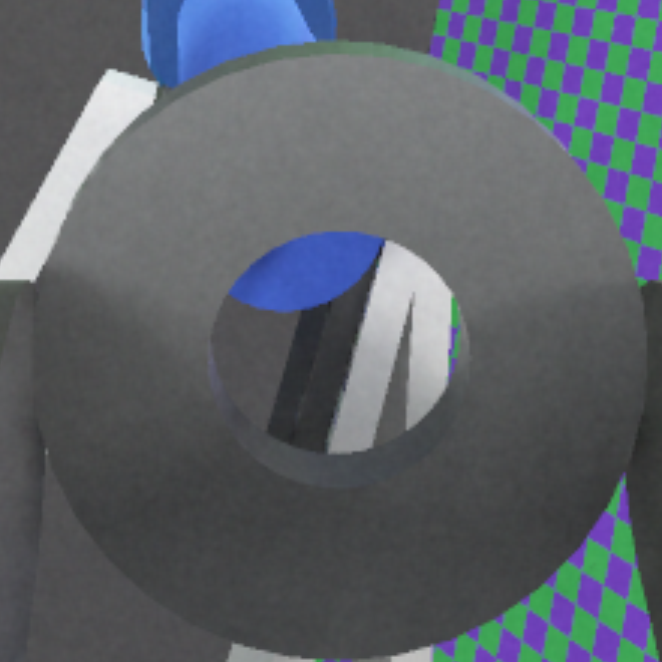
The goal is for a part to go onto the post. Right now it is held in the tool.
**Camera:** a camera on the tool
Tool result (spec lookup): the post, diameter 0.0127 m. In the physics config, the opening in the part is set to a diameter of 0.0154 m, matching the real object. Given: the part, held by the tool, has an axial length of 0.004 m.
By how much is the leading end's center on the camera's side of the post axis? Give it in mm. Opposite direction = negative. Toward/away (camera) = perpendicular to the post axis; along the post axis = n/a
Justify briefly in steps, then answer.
Leading end at x=335, y=331, post at x=286, y=210
Gap along the axis ≈ 1.5 mm
Pushed straight on, it lands at x=332, y=322
Its miss has a component of 120.1 px away from the camera
Scale that way ≈ 15.75 px/mm
Offset = 120.1 / 15.75 = 7.6 mm
=> -7.6
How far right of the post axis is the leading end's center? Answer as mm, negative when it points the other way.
0.9
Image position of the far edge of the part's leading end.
x=411, y=607
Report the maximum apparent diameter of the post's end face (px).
204 px
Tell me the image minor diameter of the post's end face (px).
199 px
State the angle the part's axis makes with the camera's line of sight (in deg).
22 degrees
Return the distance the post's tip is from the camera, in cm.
9.8 cm
